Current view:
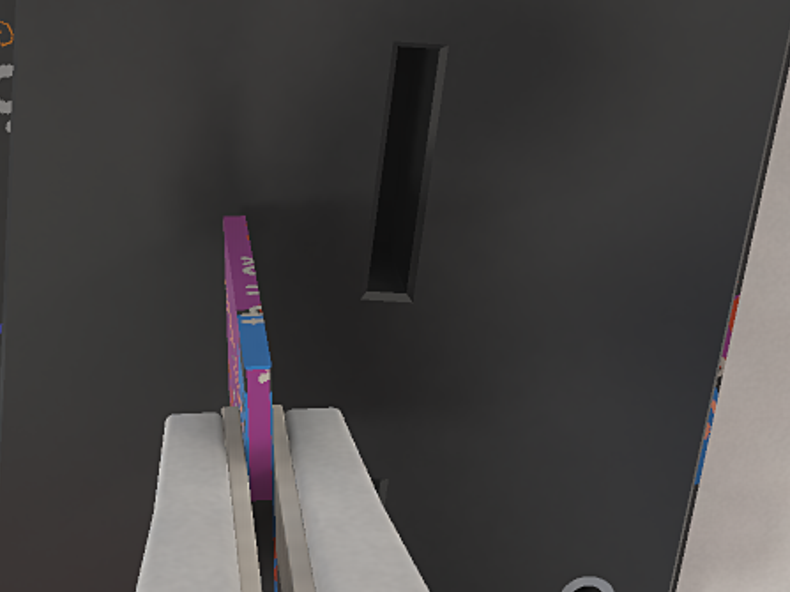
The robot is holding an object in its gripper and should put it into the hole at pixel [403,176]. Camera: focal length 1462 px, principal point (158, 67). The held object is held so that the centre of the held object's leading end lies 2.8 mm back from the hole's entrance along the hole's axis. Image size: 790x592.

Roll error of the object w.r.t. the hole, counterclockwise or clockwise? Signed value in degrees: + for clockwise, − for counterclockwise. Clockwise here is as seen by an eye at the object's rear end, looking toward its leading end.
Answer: -6
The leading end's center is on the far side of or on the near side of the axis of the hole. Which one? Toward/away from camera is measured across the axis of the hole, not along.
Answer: far side
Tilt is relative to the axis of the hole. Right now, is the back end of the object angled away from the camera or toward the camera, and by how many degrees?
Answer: Toward the camera, 3 degrees
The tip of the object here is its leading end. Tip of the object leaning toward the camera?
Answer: No
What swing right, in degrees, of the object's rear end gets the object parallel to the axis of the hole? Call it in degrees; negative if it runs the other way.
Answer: -1
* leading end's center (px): (237, 327)
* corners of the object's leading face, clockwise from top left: (223, 214), (244, 213), (251, 435), (230, 436)
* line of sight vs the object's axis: 26°
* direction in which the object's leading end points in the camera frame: [-0.01, -0.27, 0.96]
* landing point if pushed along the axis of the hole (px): (236, 314)
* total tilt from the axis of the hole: 3°
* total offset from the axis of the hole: 22 mm
